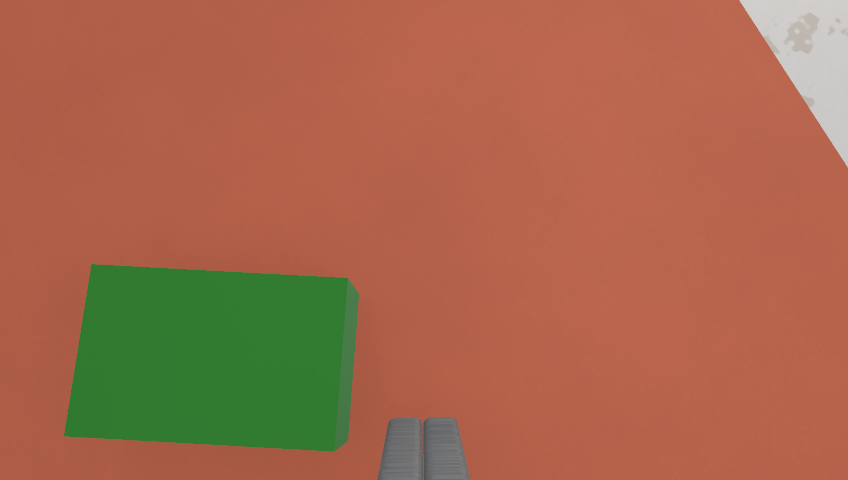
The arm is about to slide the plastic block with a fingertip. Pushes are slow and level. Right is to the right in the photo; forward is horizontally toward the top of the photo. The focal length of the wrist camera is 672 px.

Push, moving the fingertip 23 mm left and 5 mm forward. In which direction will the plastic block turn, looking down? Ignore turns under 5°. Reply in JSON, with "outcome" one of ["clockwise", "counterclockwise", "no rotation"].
{"outcome": "clockwise"}
